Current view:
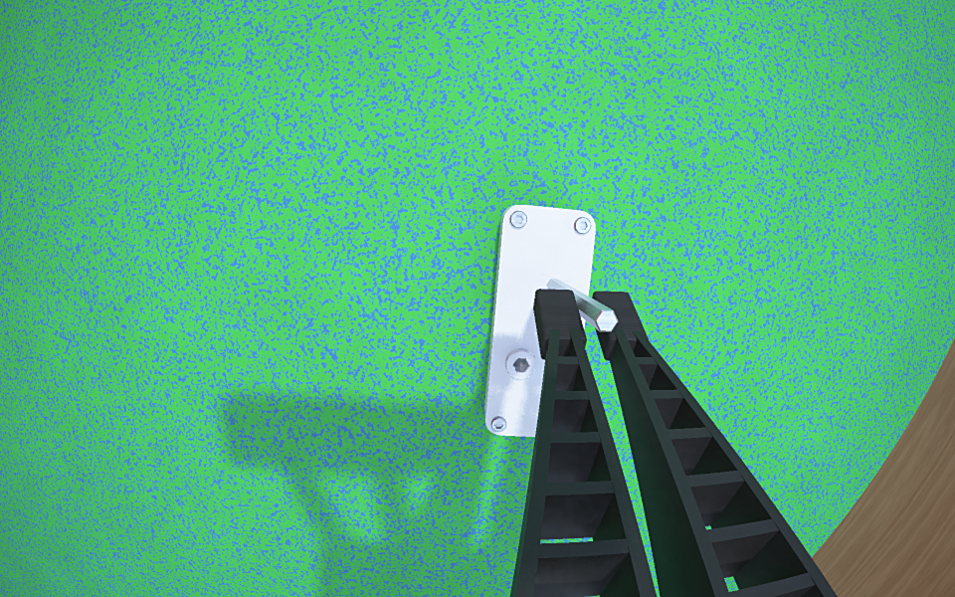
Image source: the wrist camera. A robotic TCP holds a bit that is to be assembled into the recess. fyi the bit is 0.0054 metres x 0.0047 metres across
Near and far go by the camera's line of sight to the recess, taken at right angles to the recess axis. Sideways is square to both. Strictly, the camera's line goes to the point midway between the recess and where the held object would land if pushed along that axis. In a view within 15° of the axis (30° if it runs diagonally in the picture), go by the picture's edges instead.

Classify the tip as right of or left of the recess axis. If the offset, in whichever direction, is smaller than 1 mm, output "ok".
Right
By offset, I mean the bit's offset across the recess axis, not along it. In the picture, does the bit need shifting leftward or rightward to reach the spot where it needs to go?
It needs shifting leftward.
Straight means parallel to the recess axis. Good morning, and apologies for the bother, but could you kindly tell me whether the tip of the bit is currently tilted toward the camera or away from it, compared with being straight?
Away
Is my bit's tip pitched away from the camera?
Yes.
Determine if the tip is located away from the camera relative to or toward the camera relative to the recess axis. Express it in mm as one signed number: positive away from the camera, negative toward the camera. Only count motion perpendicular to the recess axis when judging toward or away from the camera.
-23
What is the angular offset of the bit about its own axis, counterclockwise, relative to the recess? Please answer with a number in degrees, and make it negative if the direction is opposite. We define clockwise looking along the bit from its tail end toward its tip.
2
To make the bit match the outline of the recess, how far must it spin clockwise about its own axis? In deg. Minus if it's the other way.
2
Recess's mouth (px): (521, 365)
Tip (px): (553, 285)
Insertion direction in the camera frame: [-0.02, -0.19, 0.98]
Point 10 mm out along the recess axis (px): (524, 374)
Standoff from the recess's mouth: 9 mm
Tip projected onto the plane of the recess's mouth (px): (549, 281)
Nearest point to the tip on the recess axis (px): (523, 372)
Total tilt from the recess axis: 3°
